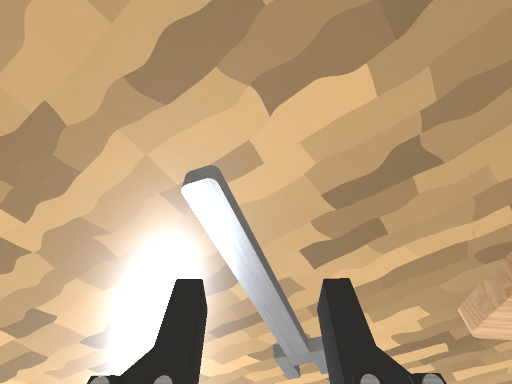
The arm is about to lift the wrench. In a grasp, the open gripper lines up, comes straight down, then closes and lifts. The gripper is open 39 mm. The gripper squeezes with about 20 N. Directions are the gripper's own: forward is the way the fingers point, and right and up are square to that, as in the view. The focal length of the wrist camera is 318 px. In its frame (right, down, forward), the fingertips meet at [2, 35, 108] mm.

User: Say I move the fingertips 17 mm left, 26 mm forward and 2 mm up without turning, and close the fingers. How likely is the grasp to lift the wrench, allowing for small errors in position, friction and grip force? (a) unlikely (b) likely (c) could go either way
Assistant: c

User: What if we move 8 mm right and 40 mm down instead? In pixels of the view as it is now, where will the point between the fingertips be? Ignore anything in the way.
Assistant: [280, 351]

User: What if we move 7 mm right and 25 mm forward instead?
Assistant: [279, 241]

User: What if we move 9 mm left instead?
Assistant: [236, 295]

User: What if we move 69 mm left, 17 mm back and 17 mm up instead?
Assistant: [6, 314]

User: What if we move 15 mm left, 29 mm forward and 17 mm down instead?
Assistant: [226, 262]

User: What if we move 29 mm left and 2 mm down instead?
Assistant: [176, 298]

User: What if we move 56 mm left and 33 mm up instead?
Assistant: [61, 226]

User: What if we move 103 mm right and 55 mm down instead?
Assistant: [489, 365]
